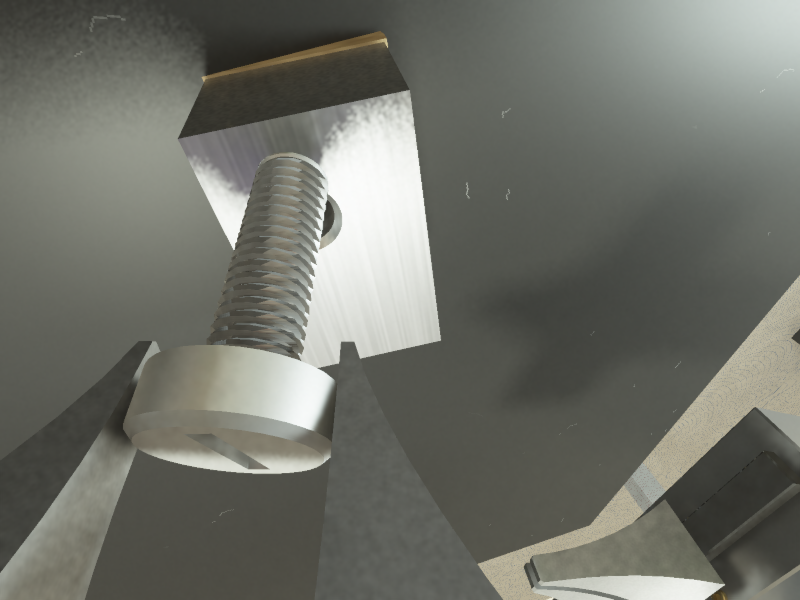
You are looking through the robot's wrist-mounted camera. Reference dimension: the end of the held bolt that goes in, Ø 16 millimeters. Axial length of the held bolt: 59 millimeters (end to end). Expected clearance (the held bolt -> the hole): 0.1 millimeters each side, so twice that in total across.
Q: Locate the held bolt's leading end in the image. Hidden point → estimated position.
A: (293, 179)
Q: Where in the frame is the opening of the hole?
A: (303, 220)
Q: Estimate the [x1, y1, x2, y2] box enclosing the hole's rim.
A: [271, 192, 334, 246]
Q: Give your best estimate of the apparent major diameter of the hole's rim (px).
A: 64
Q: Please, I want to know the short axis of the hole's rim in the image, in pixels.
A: 53
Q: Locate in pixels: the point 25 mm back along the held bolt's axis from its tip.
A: (272, 271)
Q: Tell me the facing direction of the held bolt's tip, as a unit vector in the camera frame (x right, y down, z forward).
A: [0.03, -0.84, 0.54]
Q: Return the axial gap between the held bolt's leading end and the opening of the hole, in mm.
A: 9
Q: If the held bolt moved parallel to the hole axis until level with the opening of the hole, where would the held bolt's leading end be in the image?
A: (293, 159)
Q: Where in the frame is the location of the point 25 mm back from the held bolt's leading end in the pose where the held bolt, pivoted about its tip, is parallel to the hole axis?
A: (292, 246)
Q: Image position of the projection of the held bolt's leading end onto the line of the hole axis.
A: (303, 242)
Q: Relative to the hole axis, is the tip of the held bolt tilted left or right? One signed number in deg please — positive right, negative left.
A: 8
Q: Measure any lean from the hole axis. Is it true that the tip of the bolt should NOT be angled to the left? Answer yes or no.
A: no
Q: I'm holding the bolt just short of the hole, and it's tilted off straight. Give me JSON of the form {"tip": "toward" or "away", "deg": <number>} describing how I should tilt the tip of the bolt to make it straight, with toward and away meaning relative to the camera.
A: {"tip": "away", "deg": 16}
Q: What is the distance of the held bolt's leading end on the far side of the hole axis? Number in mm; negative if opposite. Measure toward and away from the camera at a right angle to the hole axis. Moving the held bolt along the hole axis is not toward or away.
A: -17
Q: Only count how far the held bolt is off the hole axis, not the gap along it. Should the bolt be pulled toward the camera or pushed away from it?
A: pushed
